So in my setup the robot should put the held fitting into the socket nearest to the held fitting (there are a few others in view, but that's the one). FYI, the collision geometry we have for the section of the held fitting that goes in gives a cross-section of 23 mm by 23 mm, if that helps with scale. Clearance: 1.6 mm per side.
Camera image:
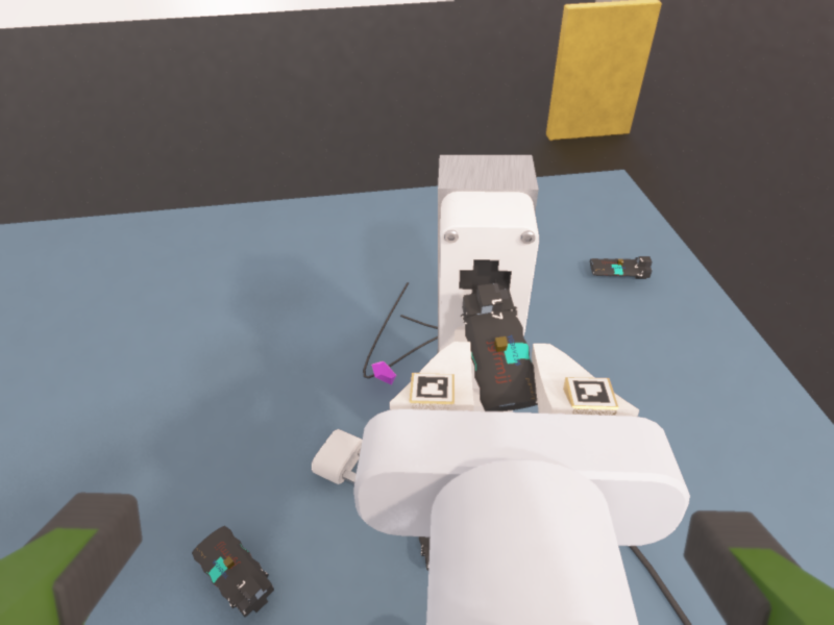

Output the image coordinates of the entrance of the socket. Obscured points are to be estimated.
[484, 280]

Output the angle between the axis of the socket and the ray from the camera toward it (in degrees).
40°

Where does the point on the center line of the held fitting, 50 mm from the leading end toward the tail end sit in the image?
[509, 389]

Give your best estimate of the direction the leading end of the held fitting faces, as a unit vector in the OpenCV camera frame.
[-0.15, -0.84, 0.52]

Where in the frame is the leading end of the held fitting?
[485, 297]

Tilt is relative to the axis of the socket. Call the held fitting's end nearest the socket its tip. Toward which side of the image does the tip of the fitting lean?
Left

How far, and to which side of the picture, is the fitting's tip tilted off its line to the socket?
10° to the left

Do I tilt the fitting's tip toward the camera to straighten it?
No.

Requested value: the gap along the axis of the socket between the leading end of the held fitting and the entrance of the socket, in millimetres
13 mm

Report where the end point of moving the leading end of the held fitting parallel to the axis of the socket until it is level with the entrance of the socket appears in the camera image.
[484, 280]

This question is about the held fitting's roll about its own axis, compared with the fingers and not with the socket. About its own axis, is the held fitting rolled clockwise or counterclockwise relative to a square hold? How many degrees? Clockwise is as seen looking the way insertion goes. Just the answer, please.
clockwise, 2°

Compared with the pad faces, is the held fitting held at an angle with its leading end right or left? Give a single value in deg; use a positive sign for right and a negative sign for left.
-11

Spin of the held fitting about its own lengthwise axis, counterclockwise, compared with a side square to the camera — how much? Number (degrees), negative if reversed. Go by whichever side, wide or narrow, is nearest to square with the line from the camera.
-13
